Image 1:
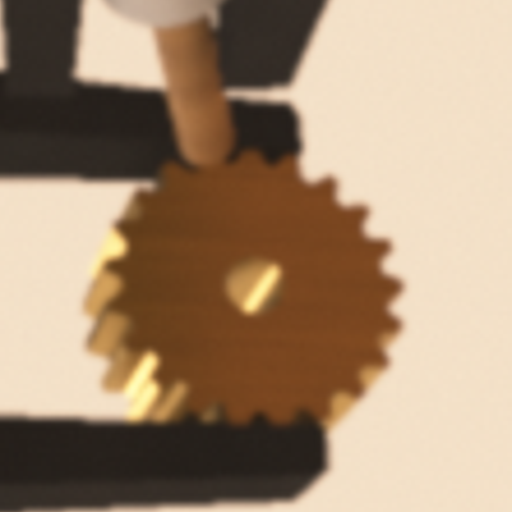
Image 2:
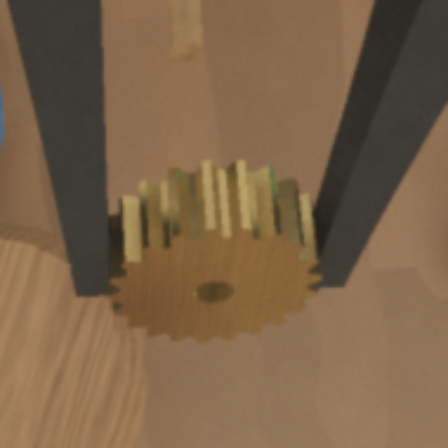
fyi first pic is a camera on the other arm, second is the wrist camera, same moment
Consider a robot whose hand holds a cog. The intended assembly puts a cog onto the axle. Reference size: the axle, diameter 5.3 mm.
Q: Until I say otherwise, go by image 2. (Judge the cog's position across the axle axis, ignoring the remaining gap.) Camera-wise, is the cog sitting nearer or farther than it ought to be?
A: farther

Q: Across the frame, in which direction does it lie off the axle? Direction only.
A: right

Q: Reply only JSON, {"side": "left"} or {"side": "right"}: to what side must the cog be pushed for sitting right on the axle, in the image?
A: {"side": "left"}

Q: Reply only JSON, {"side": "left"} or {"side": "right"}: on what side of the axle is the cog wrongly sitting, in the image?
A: {"side": "right"}

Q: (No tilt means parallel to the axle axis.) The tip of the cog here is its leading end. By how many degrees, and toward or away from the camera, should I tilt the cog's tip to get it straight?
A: 21.0 degrees, toward the camera.

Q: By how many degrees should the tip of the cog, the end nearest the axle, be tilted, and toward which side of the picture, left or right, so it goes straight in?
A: 2.1° to the right

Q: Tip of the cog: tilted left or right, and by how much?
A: Left by 2.1°

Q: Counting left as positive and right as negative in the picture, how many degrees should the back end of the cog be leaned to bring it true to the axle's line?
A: 2.1°
